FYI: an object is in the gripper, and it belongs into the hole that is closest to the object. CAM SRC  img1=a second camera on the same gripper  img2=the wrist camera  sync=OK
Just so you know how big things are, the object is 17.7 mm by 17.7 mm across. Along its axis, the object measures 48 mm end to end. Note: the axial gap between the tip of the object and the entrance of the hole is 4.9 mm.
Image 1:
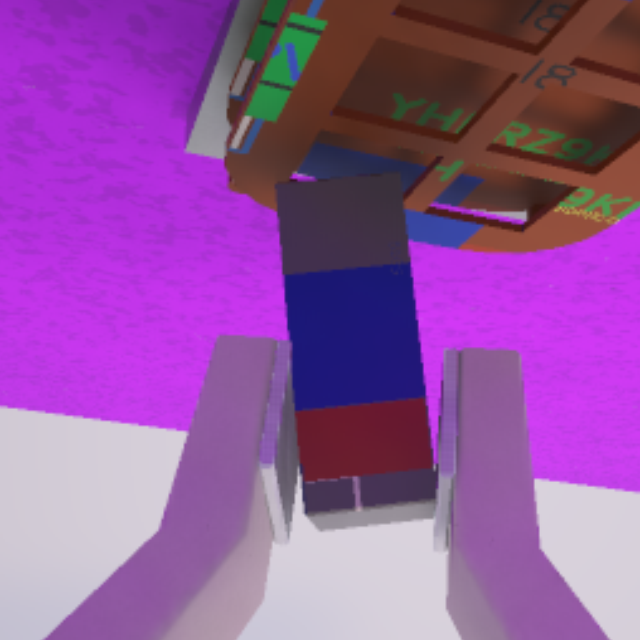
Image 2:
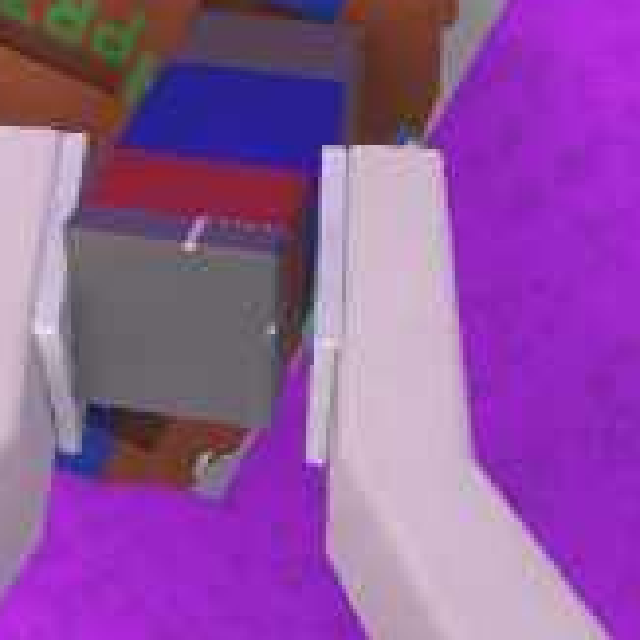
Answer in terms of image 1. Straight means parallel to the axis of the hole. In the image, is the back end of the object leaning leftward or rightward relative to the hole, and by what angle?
Rightward, 7°
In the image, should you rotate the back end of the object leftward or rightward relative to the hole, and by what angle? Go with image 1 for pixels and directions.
Leftward, 7°
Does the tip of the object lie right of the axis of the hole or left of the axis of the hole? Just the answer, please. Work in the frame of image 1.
Left
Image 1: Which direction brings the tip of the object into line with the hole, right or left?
Right
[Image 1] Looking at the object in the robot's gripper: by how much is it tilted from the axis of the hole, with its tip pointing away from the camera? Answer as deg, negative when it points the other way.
1
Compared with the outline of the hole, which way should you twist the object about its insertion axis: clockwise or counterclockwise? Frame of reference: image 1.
Twist it clockwise.
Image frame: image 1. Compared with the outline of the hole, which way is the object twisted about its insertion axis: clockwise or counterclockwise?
It's twisted counterclockwise.
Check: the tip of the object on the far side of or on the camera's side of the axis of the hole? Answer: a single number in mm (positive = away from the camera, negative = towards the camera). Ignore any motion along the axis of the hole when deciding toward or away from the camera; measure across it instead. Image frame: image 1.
1.0
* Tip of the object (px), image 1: (342, 204)
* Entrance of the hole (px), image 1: (362, 172)
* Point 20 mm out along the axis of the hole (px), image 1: (359, 298)
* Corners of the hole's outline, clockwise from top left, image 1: (320, 129), (444, 157), (397, 208), (285, 186)
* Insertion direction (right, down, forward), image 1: [0.00, -0.98, 0.20]
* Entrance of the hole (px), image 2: (257, 78)
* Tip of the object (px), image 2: (280, 92)
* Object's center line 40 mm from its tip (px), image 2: (191, 285)
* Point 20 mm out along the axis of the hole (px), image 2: (240, 160)
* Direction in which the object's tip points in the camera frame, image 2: [0.17, -0.53, 0.83]
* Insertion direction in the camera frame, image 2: [0.05, -0.54, 0.84]
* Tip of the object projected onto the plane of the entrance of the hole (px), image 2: (283, 74)
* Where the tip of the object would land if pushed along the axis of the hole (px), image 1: (343, 174)
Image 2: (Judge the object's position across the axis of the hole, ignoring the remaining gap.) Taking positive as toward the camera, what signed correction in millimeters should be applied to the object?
-1.2 mm
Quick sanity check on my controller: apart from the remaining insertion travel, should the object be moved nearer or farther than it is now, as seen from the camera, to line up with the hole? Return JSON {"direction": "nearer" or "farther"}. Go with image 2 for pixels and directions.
{"direction": "farther"}
